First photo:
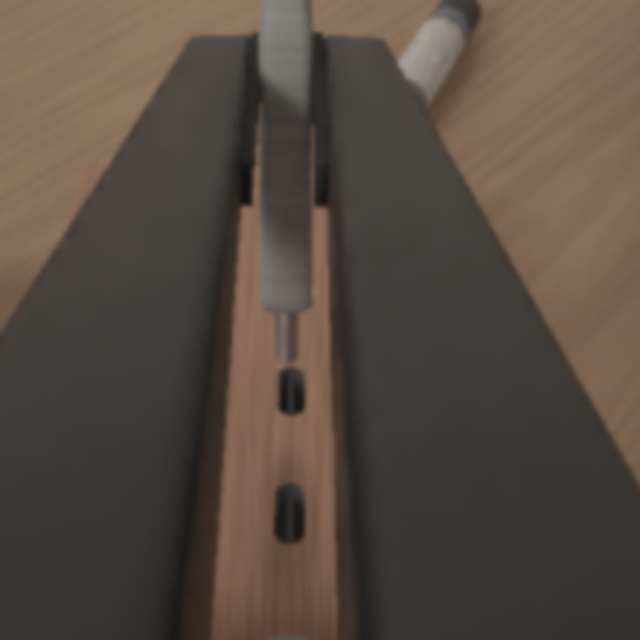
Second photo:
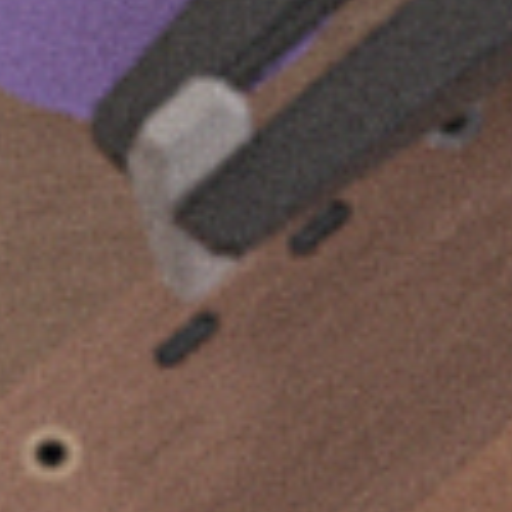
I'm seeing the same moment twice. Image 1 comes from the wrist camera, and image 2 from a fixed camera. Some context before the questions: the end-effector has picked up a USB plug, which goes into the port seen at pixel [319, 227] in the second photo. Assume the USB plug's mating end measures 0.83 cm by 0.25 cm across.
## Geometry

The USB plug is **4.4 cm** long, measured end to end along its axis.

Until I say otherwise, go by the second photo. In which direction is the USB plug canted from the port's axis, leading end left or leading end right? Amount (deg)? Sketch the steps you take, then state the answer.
Leading end at (222, 275)
30 mm back along its center line: (195, 168)
If it were straight, that would be at (225, 138)
The difference has a component of 29.0 px left
At about 9.82 px/mm, that's 29.0 / 9.82 = 3.0 mm
Its top leans asin(3.0 / 30) = 6° that way, so its leading end points right
Final answer: right, 6°
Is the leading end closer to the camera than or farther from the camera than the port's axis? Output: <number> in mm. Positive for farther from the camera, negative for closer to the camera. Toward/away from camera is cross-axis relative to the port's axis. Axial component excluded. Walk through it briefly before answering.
The second photo: leading end at (222, 275), port at (319, 227)
The first photo: leading end at (287, 346), port at (289, 512)
Let g be the gap along the axis, d the offset away from the second photo's camera, and s the offset to the right in the second photo
s ≈ -10.3 mm
In the second photo it looks -5.8 mm out along the axis: 0.47 g + 0.88 d + 0.02 s = -5.8
In the first photo it looks 17.2 mm out along the axis: 0.75 g - 0.48 d - 0.45 s = 17.2
Solving: g = 9.5 mm, d = -11.4 mm
Final answer: -11.4
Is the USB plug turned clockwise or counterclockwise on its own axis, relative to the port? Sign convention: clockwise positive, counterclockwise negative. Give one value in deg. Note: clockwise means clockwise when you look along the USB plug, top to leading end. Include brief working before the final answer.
Across its leading end, its midline runs from (195, 300) to (249, 249)
Matched to the port, that would run from (195, 300) to (249, 249)
So it's rolled about 0°
Final answer: 0
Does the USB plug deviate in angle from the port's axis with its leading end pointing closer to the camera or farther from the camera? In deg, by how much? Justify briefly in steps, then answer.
Leading end at (222, 275)
30 mm back along its center line: (195, 168)
If it were straight, that would be at (225, 138)
The difference has a component of 29.2 px closer to the camera
At about 8.58 px/mm, that's 29.2 / 8.58 = 3.4 mm
Its top leans asin(3.4 / 30) = 7° that way, so its leading end points farther from the camera
Final answer: farther, 7°
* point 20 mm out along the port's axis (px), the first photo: (290, 350)
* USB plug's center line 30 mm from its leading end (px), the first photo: (286, 89)
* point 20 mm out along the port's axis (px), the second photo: (325, 138)
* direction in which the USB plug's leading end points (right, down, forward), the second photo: [0.11, 0.36, 0.93]
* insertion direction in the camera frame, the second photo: [0.01, 0.46, 0.89]
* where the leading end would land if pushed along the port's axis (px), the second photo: (221, 315)
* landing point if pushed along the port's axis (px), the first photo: (286, 417)
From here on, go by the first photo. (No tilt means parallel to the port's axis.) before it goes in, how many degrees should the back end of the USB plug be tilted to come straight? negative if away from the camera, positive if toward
+9°
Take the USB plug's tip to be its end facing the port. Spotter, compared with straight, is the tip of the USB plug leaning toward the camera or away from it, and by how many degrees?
Toward the camera, 9°
